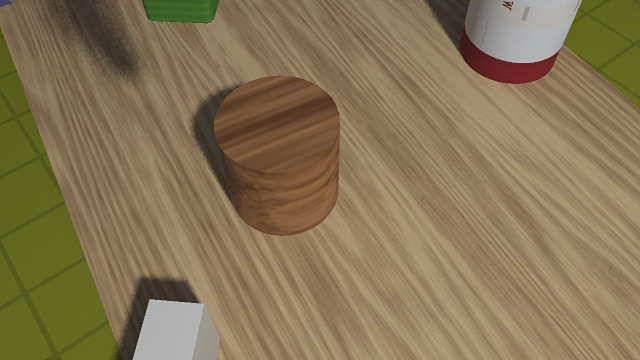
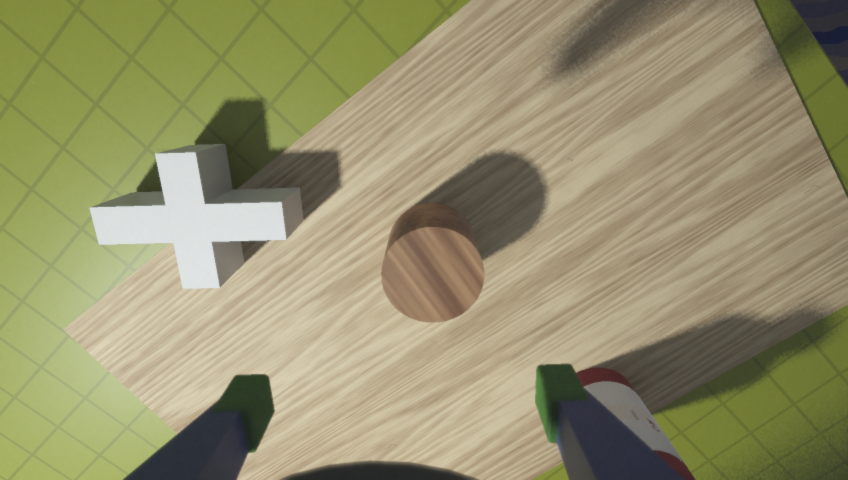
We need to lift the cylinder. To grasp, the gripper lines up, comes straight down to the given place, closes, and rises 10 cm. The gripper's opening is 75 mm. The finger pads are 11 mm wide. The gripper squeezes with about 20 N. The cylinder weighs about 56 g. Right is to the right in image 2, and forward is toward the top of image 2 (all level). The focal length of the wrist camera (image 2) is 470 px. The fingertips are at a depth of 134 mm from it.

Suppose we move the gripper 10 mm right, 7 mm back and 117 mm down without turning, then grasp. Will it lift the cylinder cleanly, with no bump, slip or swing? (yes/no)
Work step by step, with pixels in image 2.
Open fingertips: (361, 267) and (504, 262)
Their height above the table: 27 mm
Way in: clear.
The fingers overlap it by 22 mm from their tips.
Width at the pads: 49 mm
Once gripped, the pads press on it head-on.
Weight: about 56 g
Center of mass: (432, 259), 3 mm horizontally from the middle of where it's gripped
The pads can hold that.
Answer: yes
